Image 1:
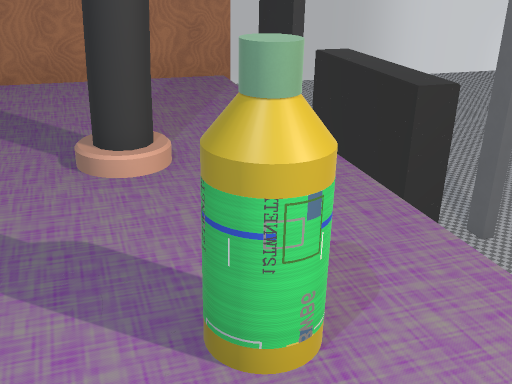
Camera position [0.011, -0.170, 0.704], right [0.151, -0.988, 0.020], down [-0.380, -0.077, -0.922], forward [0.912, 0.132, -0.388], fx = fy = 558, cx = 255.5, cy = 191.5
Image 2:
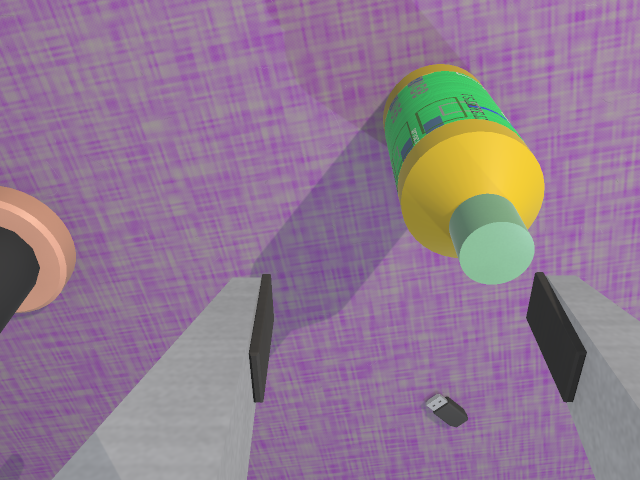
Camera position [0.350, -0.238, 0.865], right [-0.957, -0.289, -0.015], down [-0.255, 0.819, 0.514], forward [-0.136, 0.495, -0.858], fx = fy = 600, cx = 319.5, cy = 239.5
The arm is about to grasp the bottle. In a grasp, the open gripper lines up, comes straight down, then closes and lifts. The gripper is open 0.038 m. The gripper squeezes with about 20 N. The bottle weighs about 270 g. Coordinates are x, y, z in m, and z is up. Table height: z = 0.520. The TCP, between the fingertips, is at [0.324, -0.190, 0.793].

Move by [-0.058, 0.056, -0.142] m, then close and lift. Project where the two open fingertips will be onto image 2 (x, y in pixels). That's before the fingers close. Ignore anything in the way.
[404, 231] and [496, 230]

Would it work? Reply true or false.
false

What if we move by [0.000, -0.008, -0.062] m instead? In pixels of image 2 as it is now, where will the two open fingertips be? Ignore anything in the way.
[303, 110] and [468, 109]

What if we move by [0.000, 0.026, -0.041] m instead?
[259, 278] and [425, 277]

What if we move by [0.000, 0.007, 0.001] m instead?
[261, 332] and [511, 331]

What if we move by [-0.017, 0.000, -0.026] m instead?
[368, 235] and [570, 234]

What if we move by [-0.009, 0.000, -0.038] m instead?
[329, 195] and [515, 194]

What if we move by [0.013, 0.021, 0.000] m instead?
[161, 377] and [394, 377]

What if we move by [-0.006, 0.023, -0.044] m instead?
[287, 265] and [452, 264]
